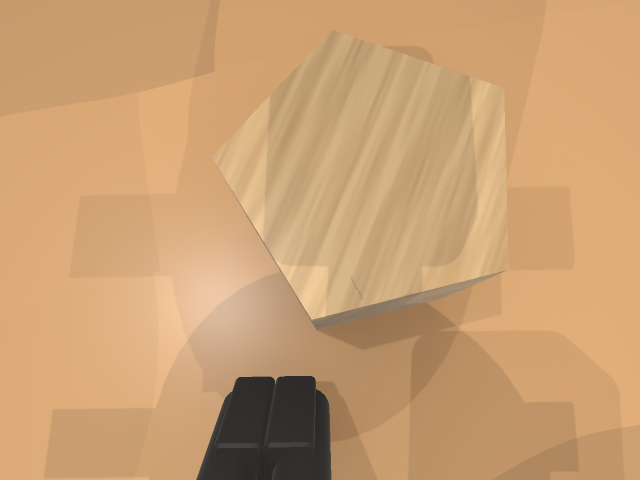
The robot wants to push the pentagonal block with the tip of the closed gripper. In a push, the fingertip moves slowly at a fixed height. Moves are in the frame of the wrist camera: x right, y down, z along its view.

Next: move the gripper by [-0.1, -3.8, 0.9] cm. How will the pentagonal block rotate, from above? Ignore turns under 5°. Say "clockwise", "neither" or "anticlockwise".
clockwise
